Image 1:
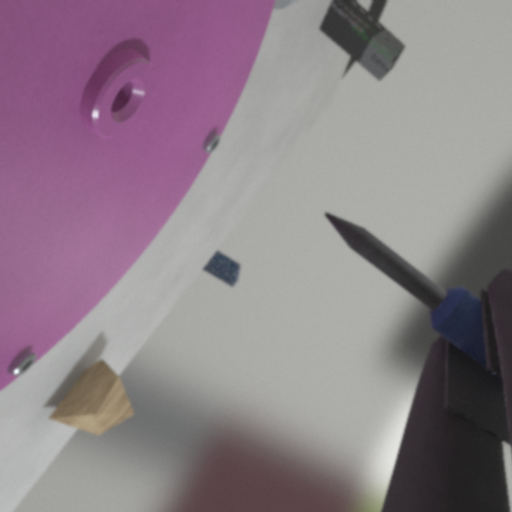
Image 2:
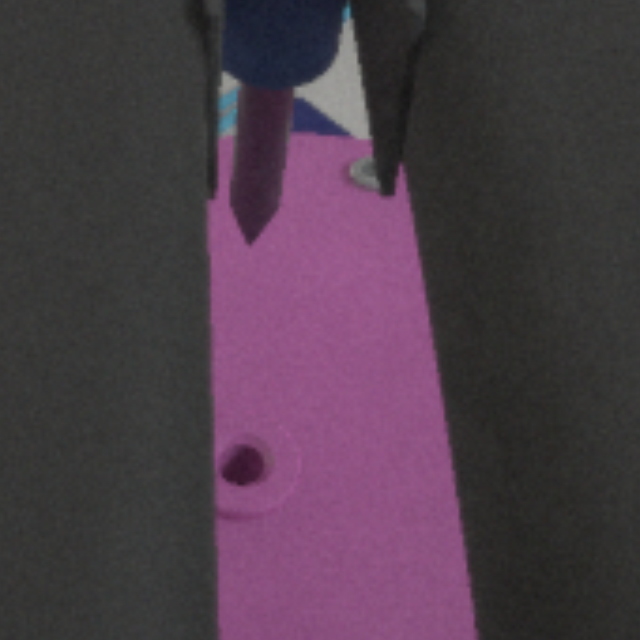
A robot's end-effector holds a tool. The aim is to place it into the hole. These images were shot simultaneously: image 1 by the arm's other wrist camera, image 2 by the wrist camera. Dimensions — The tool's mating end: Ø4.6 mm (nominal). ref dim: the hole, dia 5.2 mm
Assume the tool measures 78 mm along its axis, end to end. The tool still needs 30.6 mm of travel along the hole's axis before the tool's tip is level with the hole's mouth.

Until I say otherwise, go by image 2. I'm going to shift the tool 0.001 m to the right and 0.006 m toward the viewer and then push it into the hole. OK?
Not yet. Swing the tool's tail end 5° away from the viewer, pivoting on its tip. Then make that move, and push it straight in.
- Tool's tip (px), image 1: (325, 213)
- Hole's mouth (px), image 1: (128, 101)
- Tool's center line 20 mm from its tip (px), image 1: (412, 280)
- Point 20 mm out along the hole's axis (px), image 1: (255, 188)
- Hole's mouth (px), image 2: (241, 460)
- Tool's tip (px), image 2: (249, 242)
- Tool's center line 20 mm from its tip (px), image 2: (264, 109)
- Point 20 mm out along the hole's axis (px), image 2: (251, 361)
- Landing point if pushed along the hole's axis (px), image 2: (235, 410)
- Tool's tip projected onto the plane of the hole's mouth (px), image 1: (154, 93)
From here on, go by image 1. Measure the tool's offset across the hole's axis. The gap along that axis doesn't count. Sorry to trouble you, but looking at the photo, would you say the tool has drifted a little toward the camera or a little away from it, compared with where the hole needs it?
away
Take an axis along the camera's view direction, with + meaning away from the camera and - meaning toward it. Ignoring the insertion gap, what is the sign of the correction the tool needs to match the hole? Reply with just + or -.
-
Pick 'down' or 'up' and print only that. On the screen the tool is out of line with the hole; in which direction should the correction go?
down
